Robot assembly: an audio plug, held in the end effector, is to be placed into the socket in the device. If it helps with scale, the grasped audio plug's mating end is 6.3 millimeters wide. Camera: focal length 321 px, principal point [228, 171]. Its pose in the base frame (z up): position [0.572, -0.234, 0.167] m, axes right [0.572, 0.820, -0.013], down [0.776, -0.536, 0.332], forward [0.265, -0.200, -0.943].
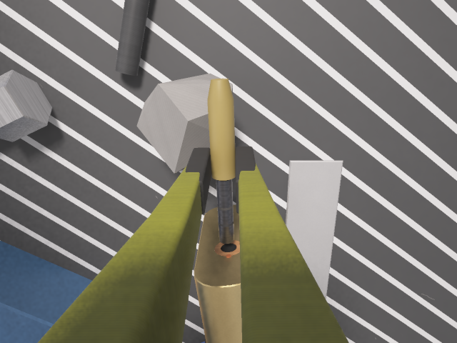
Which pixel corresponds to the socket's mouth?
[228, 247]

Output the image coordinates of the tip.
[226, 241]

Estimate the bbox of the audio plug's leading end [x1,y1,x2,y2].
[221, 238, 231, 244]

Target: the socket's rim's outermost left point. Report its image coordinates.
[220, 248]

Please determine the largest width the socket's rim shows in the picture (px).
16

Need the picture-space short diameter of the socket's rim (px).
9

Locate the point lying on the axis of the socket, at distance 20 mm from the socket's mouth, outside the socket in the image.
[223, 205]

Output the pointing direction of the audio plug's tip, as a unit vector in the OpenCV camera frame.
[0.04, 0.93, 0.37]

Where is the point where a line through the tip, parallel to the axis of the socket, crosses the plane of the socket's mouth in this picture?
[227, 246]

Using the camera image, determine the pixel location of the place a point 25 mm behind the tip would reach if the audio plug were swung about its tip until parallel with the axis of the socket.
[219, 186]

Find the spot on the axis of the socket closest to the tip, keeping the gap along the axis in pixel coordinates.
[228, 242]

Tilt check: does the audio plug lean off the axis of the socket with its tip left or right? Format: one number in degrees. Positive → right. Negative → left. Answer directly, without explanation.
-4

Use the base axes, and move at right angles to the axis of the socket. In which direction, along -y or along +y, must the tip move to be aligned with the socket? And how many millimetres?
0.5 mm +y

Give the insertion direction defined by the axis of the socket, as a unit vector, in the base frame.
[0.88, -0.47, 0.00]

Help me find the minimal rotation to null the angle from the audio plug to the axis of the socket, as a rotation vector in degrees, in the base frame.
[-1, -2, 5]

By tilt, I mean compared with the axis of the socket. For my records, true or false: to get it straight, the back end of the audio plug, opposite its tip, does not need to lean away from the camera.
False

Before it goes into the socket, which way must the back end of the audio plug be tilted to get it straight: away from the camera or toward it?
The back end must be tilted 3° away from the camera.
